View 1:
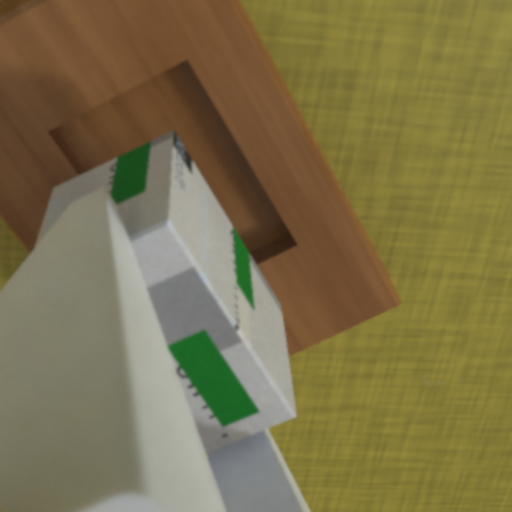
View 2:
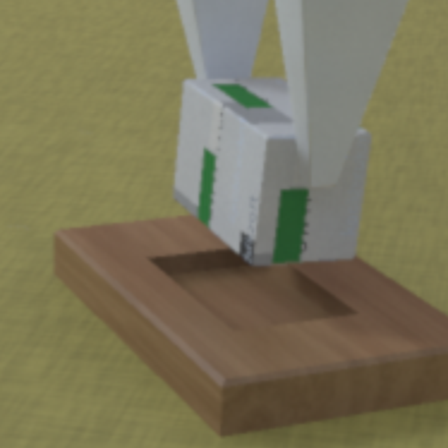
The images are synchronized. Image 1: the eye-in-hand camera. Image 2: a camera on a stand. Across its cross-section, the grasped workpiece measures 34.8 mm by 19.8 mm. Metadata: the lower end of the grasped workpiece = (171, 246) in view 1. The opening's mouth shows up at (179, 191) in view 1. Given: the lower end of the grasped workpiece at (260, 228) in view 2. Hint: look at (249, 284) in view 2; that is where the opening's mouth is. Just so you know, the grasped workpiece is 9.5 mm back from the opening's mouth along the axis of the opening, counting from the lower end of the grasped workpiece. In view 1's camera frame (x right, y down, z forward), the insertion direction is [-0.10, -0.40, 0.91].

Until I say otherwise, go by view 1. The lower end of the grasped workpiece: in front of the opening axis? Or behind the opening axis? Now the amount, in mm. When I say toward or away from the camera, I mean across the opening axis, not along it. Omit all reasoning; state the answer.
3.6 mm behind

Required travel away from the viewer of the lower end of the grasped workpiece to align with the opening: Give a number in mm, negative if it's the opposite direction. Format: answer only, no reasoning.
-3.6

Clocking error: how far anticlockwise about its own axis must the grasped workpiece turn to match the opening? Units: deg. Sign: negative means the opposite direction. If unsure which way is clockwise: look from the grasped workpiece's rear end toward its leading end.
0.1

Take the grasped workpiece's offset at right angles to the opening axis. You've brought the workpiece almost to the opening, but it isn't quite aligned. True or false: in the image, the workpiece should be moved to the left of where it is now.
False

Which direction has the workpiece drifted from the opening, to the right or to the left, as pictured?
It has drifted to the left.

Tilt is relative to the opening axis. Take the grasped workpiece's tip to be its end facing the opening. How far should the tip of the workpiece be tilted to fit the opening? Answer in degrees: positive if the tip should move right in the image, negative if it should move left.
-3.8°

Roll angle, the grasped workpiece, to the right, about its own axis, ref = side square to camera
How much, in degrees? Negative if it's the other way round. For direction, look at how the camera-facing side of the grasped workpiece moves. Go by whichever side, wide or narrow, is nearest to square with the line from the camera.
-31.2

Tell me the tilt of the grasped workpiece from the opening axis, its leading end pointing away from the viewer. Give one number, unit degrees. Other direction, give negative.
1.1
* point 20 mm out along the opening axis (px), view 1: (185, 270)
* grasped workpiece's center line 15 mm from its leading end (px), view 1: (168, 313)
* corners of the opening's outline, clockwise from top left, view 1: (47, 131), (187, 59), (297, 245), (171, 305)
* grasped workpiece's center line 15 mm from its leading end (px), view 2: (269, 149)
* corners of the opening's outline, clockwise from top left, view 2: (146, 258), (262, 244), (359, 313), (233, 331)
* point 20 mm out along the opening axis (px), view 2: (253, 178)
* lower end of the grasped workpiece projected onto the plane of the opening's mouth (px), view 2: (258, 278)
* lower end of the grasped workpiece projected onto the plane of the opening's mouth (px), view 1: (169, 211)
